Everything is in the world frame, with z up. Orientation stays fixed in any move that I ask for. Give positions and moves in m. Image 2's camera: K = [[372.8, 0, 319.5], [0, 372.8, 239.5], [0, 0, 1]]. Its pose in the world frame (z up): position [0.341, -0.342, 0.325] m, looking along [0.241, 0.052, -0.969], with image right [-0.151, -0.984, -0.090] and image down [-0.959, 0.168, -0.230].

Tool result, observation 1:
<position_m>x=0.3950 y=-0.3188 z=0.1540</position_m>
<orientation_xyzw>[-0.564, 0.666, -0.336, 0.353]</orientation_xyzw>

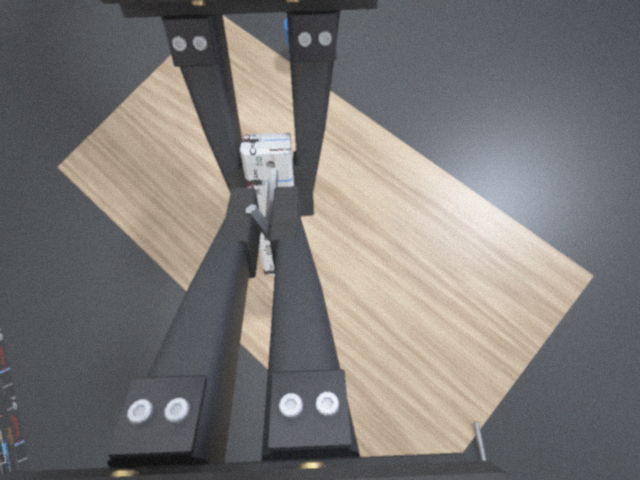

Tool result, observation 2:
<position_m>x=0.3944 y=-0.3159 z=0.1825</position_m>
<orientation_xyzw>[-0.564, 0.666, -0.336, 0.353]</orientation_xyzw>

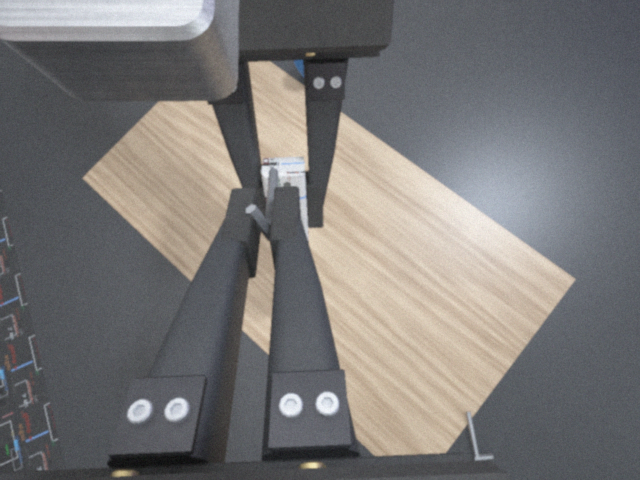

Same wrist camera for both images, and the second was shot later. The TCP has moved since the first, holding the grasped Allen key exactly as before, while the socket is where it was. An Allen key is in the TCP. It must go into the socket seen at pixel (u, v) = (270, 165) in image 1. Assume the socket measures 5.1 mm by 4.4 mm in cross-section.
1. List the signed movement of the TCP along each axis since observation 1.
x=-0.0006 y=0.0029 z=0.0285

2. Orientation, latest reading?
[-0.564, 0.666, -0.336, 0.353]

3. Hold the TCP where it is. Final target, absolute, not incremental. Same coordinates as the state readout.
x=0.3944 y=-0.3159 z=0.1825
